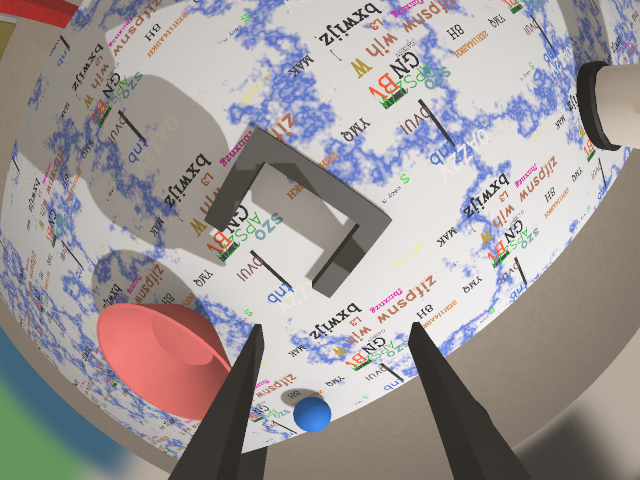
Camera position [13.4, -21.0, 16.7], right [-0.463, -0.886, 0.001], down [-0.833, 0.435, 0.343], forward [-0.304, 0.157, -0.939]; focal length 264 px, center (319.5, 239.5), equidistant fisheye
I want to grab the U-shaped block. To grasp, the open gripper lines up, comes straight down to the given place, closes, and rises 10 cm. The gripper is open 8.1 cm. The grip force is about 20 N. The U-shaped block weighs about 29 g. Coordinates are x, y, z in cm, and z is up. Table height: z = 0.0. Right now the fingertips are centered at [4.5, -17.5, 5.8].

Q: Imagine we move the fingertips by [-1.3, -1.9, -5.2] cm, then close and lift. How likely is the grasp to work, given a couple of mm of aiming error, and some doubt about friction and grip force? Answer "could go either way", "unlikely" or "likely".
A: could go either way

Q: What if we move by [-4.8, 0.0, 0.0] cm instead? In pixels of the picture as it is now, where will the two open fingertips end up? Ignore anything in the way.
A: [306, 384] and [428, 377]

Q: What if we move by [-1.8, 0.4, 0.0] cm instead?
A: [274, 358] and [411, 354]

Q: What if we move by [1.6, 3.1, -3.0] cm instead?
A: [220, 302] and [343, 305]

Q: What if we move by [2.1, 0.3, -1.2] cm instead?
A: [241, 295] and [387, 296]

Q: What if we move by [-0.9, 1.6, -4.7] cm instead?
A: [263, 308] and [375, 309]

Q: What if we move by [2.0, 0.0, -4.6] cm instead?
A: [259, 268] and [381, 268]

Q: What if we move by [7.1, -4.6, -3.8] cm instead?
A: [278, 167] and [420, 170]

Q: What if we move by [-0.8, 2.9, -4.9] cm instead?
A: [249, 312] and [358, 313]
